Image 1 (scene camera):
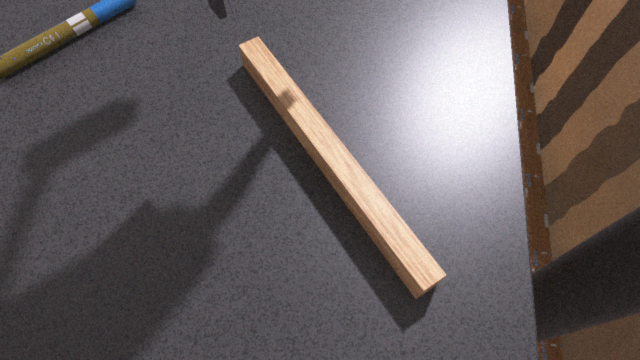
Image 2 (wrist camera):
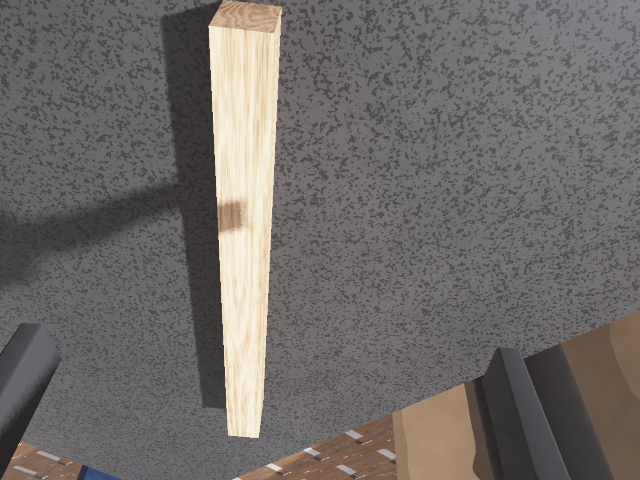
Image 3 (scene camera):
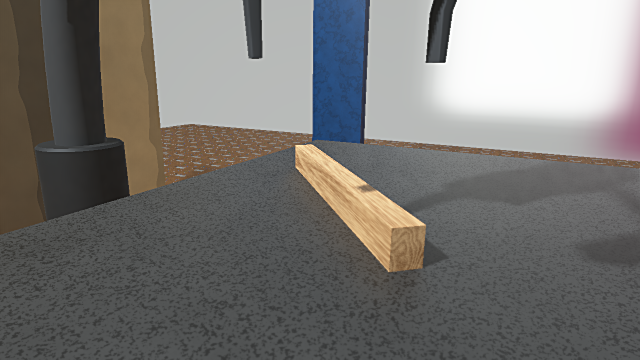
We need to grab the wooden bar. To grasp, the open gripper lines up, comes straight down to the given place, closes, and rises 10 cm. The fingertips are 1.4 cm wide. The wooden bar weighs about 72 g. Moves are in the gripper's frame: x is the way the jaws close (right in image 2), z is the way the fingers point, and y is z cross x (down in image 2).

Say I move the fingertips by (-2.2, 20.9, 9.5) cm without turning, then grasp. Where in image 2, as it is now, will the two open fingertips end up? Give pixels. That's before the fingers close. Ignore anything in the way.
(183, 415) and (338, 423)

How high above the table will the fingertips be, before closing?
1.2 cm

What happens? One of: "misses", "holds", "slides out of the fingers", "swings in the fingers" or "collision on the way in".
holds
